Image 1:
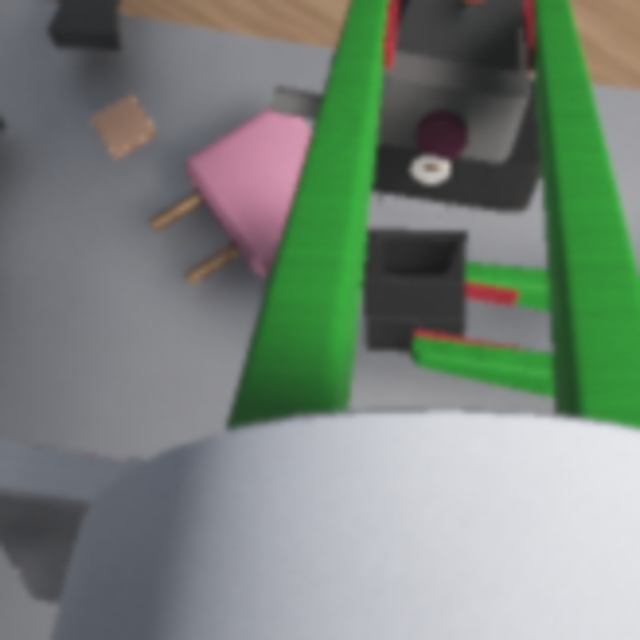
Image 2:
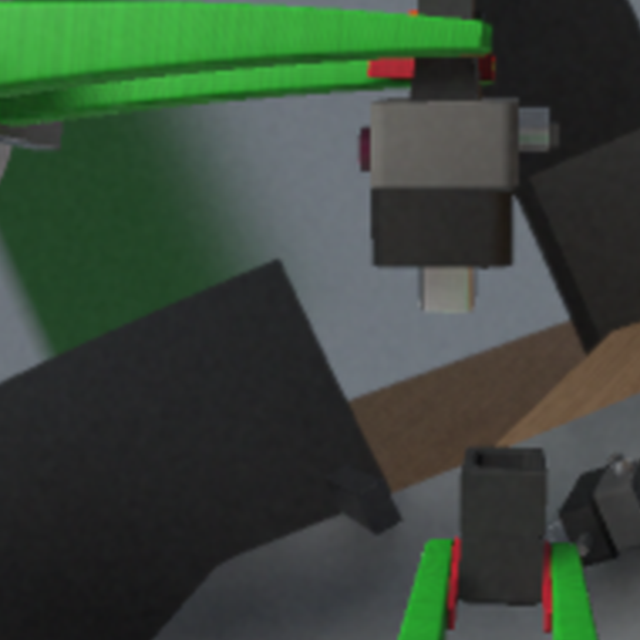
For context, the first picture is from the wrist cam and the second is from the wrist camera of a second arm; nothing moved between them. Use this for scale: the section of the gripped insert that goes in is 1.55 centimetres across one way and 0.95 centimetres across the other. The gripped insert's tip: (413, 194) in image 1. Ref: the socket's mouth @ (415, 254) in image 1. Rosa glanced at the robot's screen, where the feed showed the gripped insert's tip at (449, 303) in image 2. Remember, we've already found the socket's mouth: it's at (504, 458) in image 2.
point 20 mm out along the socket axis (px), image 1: (414, 185)
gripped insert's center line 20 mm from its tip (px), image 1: (434, 114)
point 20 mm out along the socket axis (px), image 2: (507, 350)
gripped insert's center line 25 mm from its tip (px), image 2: (448, 165)
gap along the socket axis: 28.4 mm
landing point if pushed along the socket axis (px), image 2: (445, 456)
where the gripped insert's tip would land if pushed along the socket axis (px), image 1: (415, 293)

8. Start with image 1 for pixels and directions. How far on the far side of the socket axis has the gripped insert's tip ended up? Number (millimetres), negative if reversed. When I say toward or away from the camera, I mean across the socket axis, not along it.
-10.9

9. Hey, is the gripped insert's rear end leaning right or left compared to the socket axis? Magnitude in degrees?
11° right

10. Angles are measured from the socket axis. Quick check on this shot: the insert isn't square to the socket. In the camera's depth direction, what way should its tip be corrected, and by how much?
Toward the camera, 2°

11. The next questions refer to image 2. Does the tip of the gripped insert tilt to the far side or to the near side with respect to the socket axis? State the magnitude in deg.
11° to the far side

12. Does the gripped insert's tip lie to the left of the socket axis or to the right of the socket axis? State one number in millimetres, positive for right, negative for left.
-10.9
